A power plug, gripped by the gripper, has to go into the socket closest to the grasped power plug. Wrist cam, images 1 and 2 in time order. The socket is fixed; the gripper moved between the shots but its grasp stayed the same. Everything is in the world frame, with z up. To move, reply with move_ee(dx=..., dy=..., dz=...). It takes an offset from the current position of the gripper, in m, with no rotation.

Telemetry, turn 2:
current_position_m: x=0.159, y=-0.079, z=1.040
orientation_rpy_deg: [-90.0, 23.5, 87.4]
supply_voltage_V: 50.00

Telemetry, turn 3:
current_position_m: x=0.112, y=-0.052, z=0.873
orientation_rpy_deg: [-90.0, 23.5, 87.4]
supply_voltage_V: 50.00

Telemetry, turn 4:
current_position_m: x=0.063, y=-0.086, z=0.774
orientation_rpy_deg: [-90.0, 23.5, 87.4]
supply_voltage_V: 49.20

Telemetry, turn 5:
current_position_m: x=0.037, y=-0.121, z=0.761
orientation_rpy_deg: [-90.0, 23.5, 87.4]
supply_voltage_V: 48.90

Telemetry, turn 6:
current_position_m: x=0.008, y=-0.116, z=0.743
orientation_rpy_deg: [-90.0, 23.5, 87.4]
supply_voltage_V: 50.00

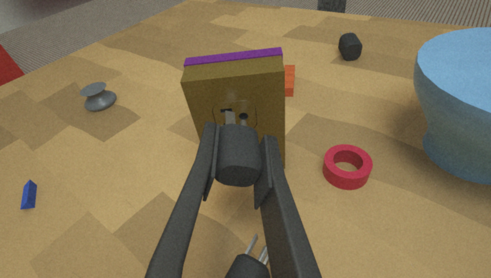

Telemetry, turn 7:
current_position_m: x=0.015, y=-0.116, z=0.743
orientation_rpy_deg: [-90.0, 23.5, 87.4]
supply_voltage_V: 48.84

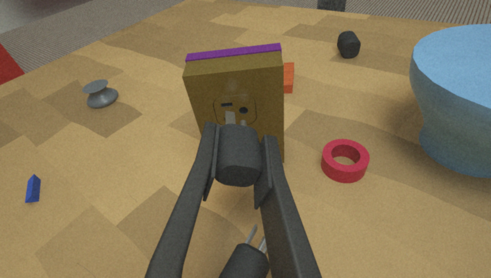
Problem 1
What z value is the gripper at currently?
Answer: 0.743
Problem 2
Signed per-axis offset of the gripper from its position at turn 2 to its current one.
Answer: x=-0.144, y=-0.037, z=-0.297
